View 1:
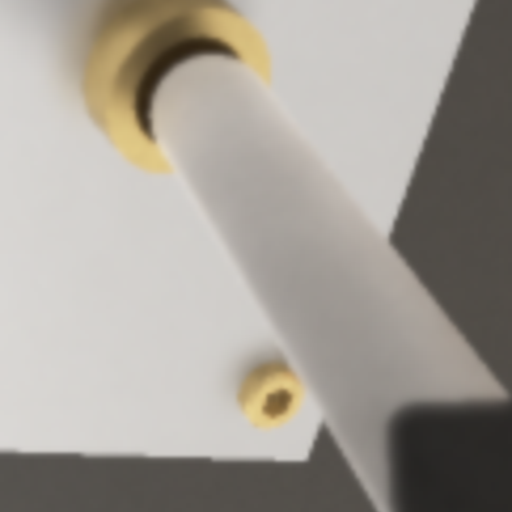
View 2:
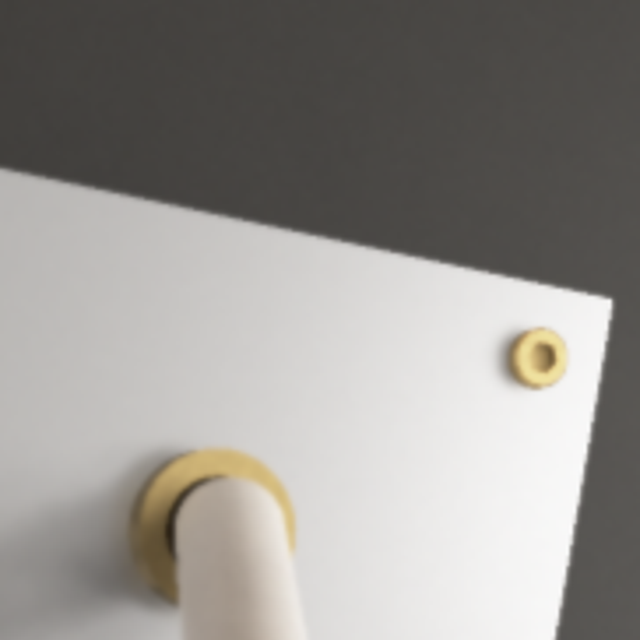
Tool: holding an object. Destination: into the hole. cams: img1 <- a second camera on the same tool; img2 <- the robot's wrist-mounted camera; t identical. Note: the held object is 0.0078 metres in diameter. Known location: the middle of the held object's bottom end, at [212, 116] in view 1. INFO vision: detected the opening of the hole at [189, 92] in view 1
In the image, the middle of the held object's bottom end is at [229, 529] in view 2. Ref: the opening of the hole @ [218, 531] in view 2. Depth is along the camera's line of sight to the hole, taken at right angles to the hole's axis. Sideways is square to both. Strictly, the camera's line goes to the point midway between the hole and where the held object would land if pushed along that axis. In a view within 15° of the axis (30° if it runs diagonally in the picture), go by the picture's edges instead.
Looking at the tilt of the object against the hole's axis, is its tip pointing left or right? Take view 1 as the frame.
Right
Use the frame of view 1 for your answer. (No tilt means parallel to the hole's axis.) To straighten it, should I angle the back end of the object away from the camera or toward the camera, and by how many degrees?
Away from the camera, 24 degrees
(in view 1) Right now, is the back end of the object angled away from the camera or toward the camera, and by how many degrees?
Toward the camera, 24 degrees
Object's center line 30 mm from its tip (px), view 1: [340, 303]
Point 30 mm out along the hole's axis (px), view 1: [479, 397]
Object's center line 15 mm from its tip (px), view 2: [238, 605]
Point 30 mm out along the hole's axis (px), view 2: [361, 519]
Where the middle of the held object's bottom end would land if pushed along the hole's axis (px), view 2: [218, 530]
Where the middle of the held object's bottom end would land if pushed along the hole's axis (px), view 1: [190, 92]
